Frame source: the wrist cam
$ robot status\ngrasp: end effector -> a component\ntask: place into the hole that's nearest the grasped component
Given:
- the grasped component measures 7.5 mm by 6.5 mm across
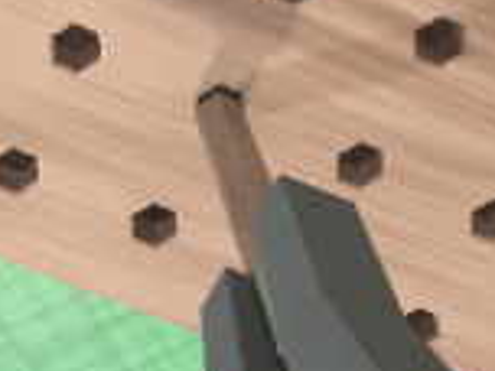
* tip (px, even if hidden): [218, 114]
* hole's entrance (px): [222, 109]
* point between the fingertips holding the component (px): [275, 258]
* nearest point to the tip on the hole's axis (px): [223, 116]
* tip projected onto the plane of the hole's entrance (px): [216, 106]
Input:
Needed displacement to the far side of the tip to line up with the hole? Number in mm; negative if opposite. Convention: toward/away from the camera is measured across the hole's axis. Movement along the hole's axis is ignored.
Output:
1
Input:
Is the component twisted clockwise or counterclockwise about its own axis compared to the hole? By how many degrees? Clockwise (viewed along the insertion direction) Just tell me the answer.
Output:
1° counterclockwise
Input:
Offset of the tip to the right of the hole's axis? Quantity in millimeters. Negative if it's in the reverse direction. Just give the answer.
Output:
-1
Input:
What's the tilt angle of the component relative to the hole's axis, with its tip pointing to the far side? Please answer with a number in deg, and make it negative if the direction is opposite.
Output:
0
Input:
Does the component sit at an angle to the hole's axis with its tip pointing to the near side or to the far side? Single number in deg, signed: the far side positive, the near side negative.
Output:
0
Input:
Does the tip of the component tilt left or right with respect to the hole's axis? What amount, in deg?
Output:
4° left
